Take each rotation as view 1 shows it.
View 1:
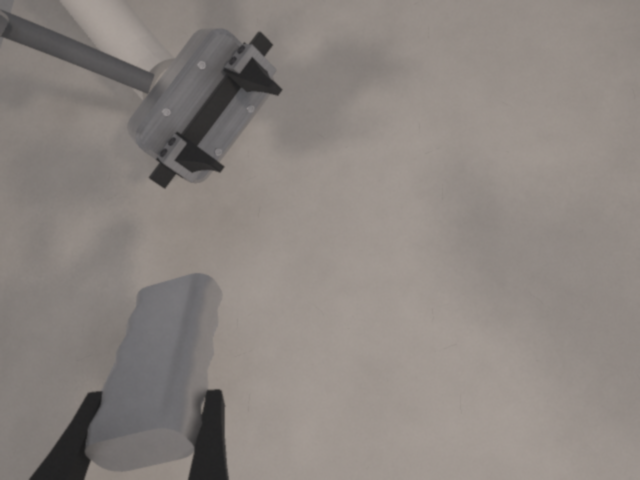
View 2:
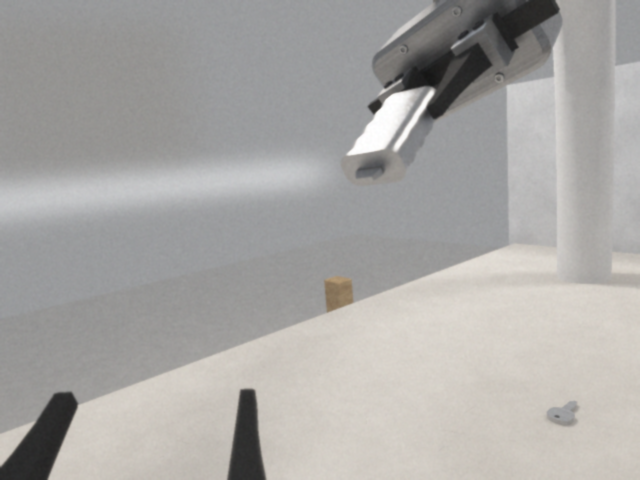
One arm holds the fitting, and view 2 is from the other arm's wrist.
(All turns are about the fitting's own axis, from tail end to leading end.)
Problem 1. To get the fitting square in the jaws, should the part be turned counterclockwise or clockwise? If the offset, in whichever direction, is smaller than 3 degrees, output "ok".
clockwise
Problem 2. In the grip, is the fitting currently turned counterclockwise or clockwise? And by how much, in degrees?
17.4 degrees counterclockwise
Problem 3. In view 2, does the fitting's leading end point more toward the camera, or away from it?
toward
